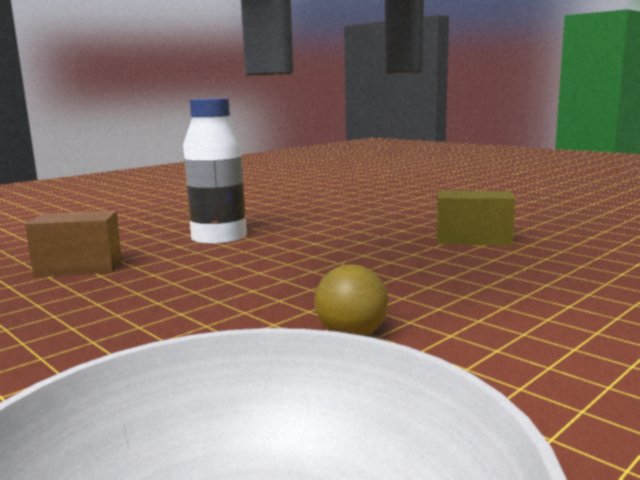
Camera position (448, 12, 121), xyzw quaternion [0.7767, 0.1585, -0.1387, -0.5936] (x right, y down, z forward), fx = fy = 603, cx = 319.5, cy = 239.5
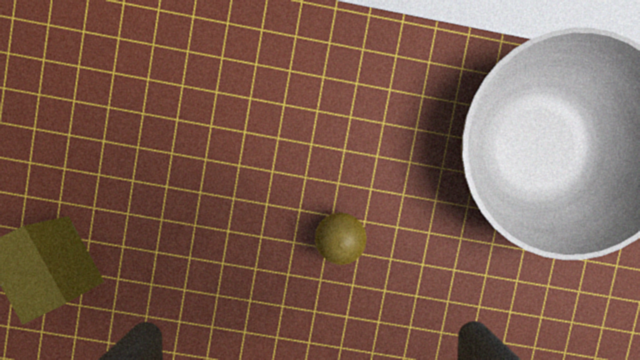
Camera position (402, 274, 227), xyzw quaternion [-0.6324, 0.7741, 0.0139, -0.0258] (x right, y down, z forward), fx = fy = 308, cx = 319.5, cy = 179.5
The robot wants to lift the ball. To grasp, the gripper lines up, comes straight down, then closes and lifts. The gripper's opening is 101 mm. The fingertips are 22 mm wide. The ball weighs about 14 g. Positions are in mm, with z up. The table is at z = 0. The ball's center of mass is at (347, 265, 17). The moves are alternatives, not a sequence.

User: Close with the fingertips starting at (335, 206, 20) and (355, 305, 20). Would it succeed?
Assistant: Yes

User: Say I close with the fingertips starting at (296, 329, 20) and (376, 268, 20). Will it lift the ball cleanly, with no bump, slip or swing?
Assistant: No.

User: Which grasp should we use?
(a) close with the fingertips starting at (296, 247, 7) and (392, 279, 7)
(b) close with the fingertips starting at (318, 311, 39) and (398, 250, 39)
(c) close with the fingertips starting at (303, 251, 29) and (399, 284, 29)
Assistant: (a)

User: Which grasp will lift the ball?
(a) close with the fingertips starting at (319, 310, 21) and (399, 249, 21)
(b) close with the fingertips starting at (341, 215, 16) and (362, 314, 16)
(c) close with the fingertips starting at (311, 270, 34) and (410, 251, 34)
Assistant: (b)

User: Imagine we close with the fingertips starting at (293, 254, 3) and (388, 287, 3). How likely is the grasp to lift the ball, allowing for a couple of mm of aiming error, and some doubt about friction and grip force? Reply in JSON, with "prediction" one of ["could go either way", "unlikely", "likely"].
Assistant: {"prediction": "likely"}
